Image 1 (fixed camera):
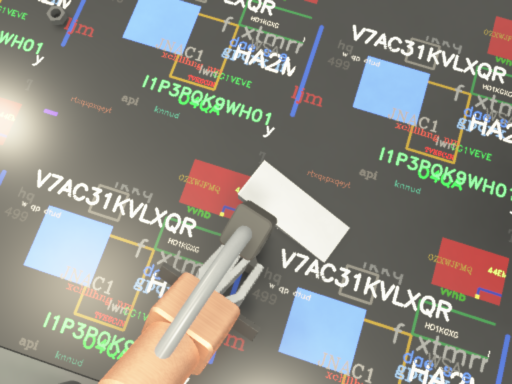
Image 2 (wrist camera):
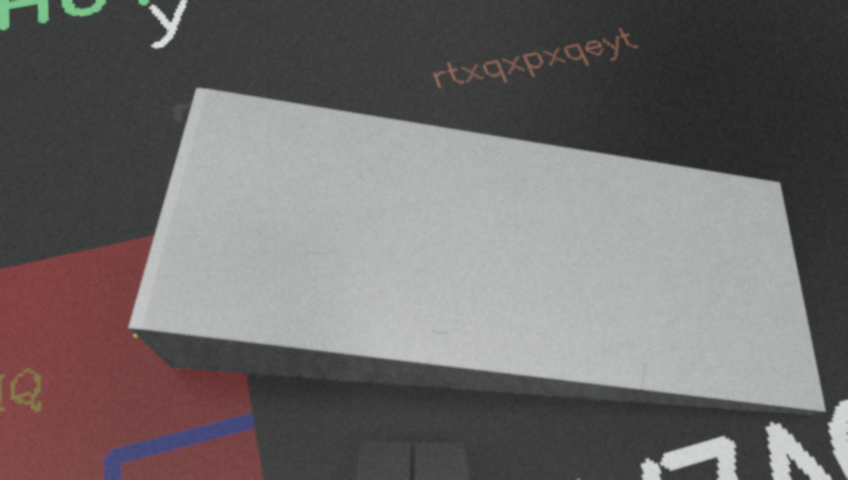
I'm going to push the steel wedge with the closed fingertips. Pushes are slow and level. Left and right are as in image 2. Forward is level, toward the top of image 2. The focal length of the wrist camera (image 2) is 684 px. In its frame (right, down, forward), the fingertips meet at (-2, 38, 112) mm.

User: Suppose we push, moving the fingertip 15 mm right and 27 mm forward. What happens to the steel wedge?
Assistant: It slides, and turns counterclockwise by about 15° (seen from above).

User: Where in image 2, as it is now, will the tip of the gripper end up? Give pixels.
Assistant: (496, 316)

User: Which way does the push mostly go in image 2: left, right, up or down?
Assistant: up

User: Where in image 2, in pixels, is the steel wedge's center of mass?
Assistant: (420, 250)

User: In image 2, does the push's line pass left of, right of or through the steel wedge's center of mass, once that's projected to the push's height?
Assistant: Right of it
